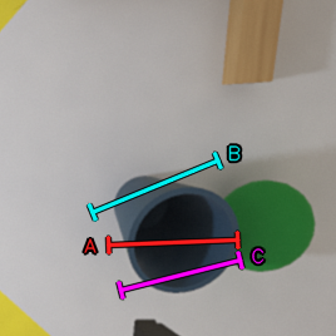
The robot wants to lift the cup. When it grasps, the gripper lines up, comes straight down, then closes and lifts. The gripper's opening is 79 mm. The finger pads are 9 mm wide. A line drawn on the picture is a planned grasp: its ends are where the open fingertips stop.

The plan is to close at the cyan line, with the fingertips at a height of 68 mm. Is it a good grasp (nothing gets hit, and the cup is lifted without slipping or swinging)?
No.
